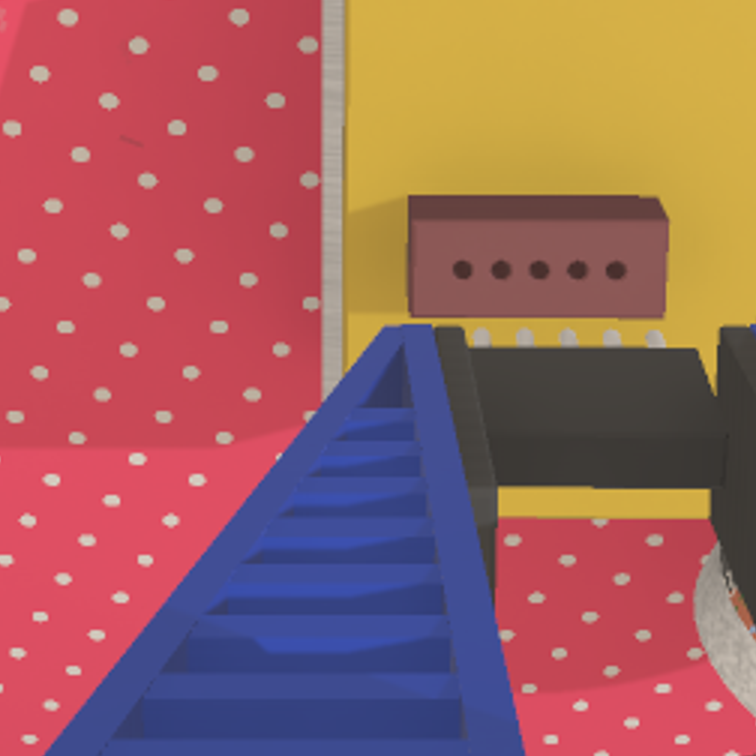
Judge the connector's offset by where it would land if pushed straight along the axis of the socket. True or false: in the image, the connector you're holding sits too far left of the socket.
False

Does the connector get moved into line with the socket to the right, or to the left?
left

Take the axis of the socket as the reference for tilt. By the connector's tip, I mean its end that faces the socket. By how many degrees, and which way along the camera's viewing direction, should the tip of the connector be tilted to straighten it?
2° away from the camera

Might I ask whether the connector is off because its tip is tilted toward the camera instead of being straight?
Yes

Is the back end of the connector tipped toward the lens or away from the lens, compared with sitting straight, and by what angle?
Away from the lens, 2°

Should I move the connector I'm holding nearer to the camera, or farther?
I should move it farther.
